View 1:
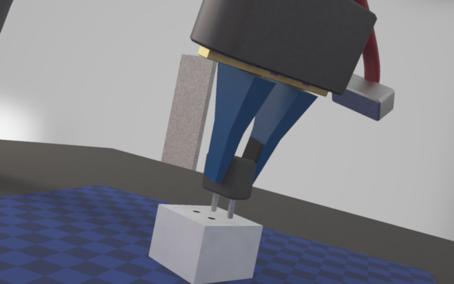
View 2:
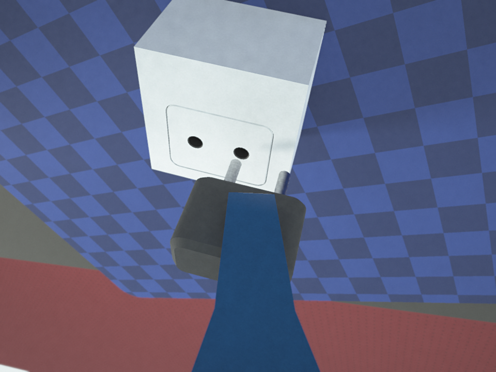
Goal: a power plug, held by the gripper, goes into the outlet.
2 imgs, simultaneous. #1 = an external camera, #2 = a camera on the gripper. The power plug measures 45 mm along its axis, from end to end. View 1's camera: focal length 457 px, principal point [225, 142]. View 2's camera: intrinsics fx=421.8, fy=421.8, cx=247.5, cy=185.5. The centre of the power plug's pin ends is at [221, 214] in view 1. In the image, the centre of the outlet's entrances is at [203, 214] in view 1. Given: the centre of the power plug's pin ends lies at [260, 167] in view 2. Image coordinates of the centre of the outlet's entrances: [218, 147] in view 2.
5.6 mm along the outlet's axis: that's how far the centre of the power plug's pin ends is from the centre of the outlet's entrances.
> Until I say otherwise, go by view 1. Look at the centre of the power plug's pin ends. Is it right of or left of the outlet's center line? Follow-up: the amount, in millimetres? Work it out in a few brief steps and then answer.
Tip at [221, 214], outlet at [203, 214]
Gap along the axis ≈ 5.6 mm
Pushed straight in, it lands at [219, 221]
Its miss has a component of 17.0 px right
Scale that way ≈ 1.3 px/mm
Offset = 17.0 / 1.3 = 13.1 mm
Final answer: right, 13.1 mm
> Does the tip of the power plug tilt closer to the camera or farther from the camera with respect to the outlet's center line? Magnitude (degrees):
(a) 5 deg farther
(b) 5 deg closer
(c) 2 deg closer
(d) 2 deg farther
d
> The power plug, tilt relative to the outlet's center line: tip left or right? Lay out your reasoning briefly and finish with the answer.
Tip at [221, 214]
30 mm back along its center line: [228, 175]
If it were straight, that would be at [229, 175]
The difference has a component of 1.1 px left
At about 1.33 px/mm, that's 1.1 / 1.33 = 0.8 mm
Its back end leans asin(0.8 / 30) = 2° that way, so its tip points right
Final answer: right
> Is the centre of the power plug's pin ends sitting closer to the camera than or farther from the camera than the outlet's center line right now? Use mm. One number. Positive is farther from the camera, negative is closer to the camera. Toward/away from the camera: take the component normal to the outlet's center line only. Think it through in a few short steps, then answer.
View 1: tip at [221, 214], outlet at [203, 214]
View 2: tip at [260, 167], outlet at [218, 147]
Let g be the gap along the axis, d the offset away from view 1's camera, and s the offset to the right in view 1
s ≈ 13.1 mm
In view 1 it looks 2.8 mm out along the axis: 0.98 g + 0.2 d = 2.8
In view 2 it looks 17.7 mm across the axis (right is positive): -0.89 d + 0.46 s = 17.7
Solving: g = 5.5 mm, d = -13.1 mm
Final answer: -13.1
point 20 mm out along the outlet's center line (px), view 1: [208, 190]
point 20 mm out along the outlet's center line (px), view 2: [201, 184]
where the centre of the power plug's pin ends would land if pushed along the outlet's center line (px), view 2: [264, 157]
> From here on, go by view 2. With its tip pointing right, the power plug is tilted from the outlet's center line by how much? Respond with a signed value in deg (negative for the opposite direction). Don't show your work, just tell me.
-1
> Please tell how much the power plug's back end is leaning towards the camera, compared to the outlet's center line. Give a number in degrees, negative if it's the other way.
-2
